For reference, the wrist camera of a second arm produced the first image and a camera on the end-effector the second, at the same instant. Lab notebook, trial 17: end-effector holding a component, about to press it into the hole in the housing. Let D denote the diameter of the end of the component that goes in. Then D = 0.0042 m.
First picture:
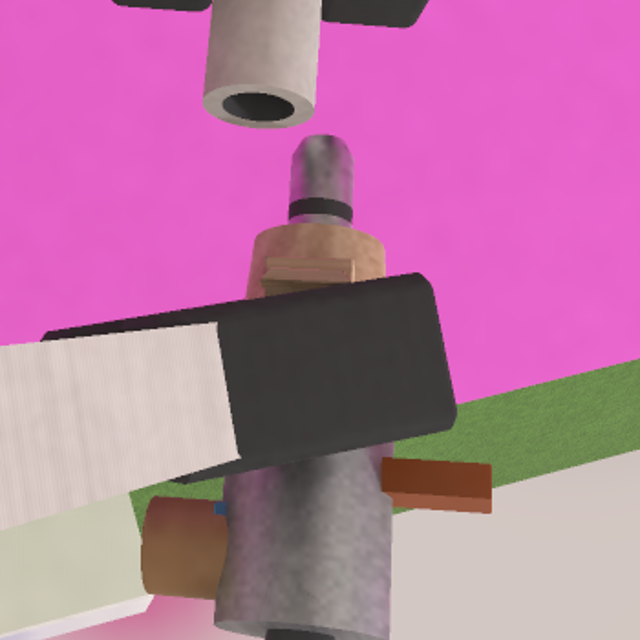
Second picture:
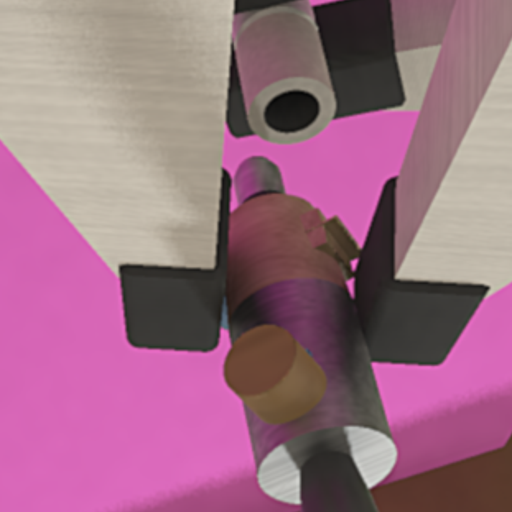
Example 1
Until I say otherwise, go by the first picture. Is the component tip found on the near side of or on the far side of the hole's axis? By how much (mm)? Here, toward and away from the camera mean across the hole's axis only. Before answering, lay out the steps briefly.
The first picture: tip at (323, 143), hole at (258, 107)
The second picture: tip at (254, 168), hole at (291, 111)
Let g be the gap along the axis, d the offset away from the first picture's camera, and s the offset to the right in the first picture
s ≈ 4.5 mm
In the first picture it looks 2.1 mm out along the axis: 0.92 g + 0.39 d - 0.01 s = 2.1
In the second picture it looks -4.2 mm across the axis (right is positive): -0.99 d + 0.15 s = -4.2
Solving: g = 0.2 mm, d = 4.9 mm
Final answer: 4.9 mm to the far side
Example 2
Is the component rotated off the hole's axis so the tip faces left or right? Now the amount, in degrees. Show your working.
Tip at (323, 143)
20 mm back along its center line: (309, 437)
If it were straight, that would be at (305, 439)
The difference has a component of 4.3 px right
At about 16.21 px/mm, that's 4.3 / 16.21 = 0.3 mm
Its rear end leans asin(0.3 / 20) = 1° that way, so its tip points left
Final answer: 1 degree left
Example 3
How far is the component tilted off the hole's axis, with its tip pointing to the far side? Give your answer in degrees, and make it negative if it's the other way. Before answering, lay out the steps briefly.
If it were straight, the component would be seen about 68° from end-on
It's seen about 66° from end-on
Its rear end leans 68 - 66 = 2° to the near side, so its tip points to the far side
Final answer: 2
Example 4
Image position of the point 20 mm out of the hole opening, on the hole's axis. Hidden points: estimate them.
(232, 412)
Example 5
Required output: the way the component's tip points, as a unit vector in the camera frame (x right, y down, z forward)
[0.11, -0.88, 0.46]
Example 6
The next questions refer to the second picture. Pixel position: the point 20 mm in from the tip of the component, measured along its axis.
(297, 345)
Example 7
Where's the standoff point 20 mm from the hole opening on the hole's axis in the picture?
(331, 291)
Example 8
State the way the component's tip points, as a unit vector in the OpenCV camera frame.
[-0.12, -0.80, 0.59]
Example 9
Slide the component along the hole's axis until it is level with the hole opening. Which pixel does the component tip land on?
(254, 166)
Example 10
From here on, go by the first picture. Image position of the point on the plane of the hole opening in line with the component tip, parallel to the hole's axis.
(323, 140)
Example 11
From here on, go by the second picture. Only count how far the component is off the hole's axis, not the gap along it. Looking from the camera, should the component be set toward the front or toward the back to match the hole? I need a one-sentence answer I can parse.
It should be set toward the front.
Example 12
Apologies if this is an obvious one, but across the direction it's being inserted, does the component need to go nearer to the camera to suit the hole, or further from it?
nearer
